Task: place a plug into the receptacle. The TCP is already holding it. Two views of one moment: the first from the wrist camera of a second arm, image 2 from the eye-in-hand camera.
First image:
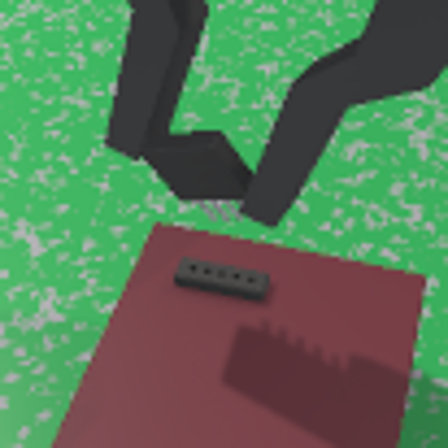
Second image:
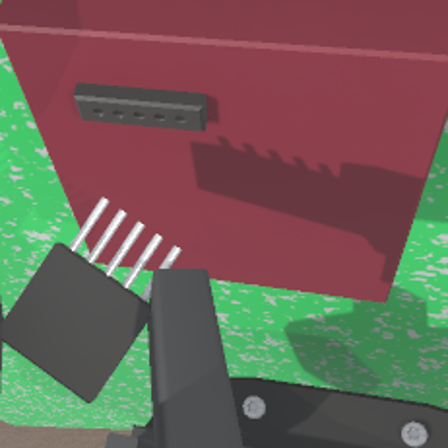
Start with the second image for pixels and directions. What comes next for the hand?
Swing the plug's tail end 22.0 degrees right and 22.7 degrees toward the camera, pivoting on its tip. Turn it 9.2 degrees counterclockwise, as seen from its tail end. Shift the plug 3 mm left. Then slide it straight in.
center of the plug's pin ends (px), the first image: (240, 218)
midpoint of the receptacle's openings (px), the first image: (221, 273)
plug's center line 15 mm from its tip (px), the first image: (195, 162)
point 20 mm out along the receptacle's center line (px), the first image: (226, 181)
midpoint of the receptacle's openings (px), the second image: (139, 115)
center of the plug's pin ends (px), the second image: (141, 223)
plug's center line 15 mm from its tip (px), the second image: (69, 330)
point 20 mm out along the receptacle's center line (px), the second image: (106, 266)
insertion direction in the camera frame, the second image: [0.22, -0.90, 0.38]
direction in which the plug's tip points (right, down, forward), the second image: [0.56, -0.83, -0.03]
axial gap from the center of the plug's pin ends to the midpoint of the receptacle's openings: 14 mm
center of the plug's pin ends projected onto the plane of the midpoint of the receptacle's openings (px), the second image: (162, 122)
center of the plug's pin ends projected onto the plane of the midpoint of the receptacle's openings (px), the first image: (236, 280)
